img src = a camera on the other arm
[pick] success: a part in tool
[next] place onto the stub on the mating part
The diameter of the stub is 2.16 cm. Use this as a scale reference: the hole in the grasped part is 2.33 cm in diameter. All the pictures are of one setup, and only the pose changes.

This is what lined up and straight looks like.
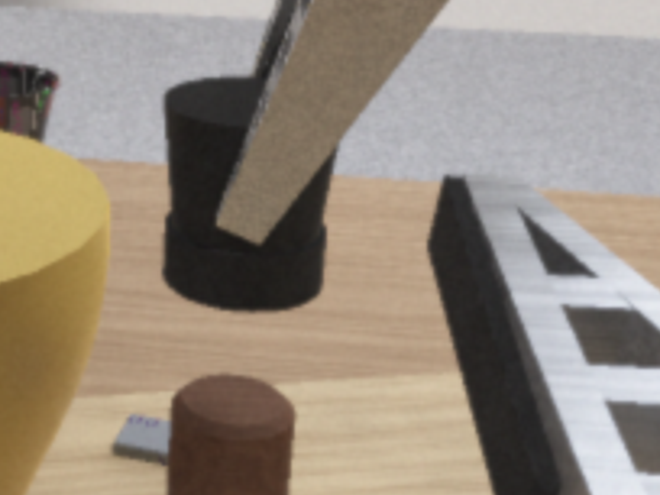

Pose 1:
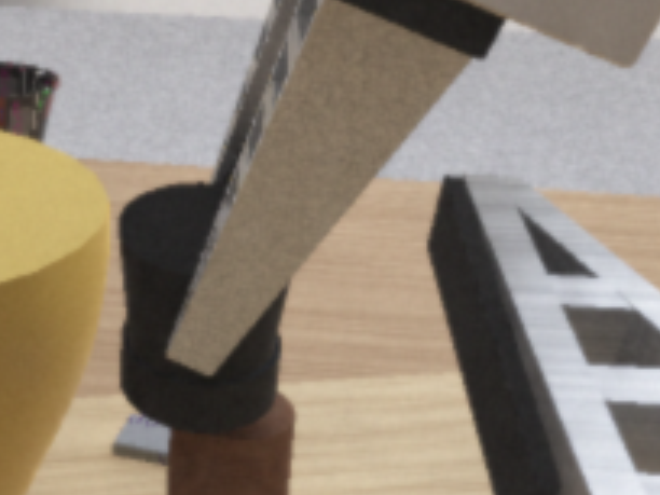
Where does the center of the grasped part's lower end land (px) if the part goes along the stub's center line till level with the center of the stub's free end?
(196,406)

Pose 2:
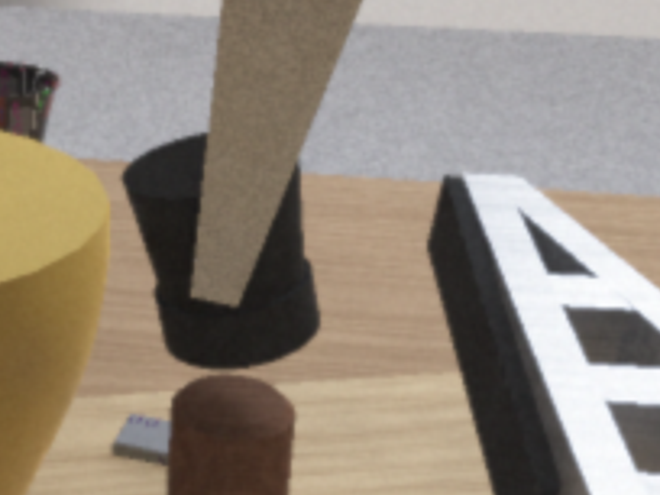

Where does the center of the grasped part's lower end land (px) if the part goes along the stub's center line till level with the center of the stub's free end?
(237,399)

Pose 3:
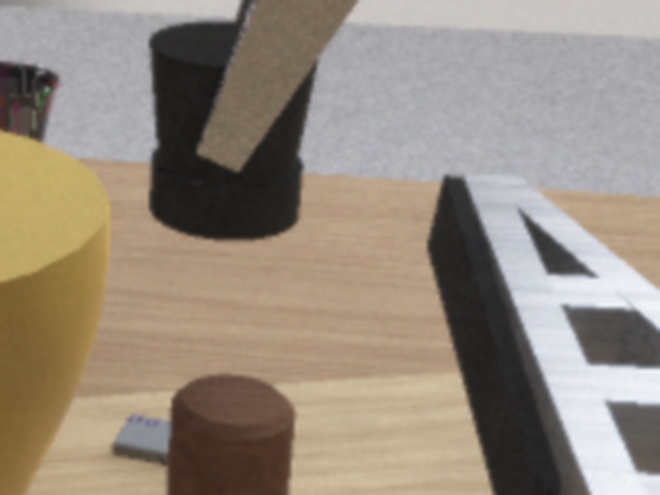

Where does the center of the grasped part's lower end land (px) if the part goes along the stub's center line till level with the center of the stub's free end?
(214,350)

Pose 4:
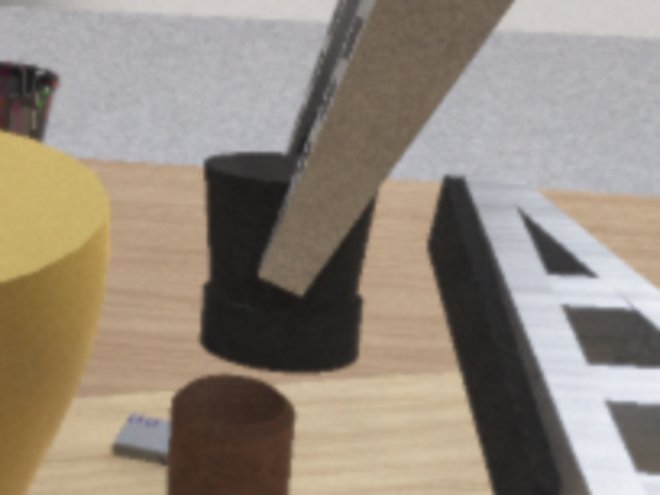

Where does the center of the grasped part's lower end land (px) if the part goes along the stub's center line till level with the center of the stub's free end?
(273,403)
